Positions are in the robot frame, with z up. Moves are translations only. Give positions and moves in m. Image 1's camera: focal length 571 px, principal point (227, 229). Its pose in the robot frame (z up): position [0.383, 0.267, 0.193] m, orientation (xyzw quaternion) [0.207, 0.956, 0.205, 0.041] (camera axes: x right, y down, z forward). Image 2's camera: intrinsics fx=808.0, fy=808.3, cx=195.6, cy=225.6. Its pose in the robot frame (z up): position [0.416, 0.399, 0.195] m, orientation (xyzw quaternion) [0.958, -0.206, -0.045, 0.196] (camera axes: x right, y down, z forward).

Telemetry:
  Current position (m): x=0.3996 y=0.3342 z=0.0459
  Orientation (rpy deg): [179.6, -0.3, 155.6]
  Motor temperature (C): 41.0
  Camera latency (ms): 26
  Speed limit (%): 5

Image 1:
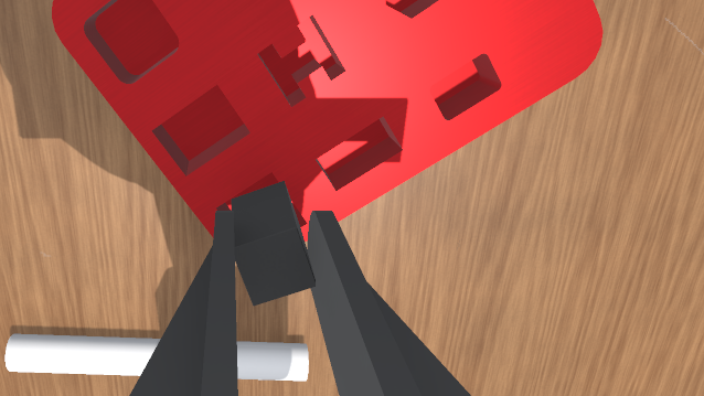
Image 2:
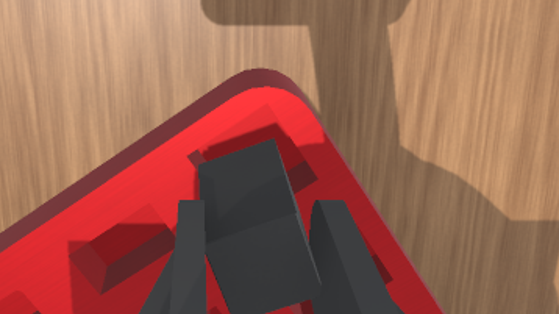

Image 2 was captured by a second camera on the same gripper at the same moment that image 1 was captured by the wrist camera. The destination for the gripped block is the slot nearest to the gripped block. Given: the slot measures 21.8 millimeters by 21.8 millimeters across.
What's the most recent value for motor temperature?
41.0 C

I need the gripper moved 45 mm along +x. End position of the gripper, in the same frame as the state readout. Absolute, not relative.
x=0.4446 y=0.3342 z=0.0459

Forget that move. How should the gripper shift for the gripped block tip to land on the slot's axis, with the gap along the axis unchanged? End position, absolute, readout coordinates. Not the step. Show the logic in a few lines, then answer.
Now at x=0.3996 y=0.3342 z=0.0459
Move by x=0.0021 y=0.0019 z=0.0000
x: 0.3996 + 0.0021 = 0.4017
y: 0.3342 + 0.0019 = 0.3361
z: 0.0459 + 0.0000 = 0.0459
So: x=0.4017 y=0.3361 z=0.0459
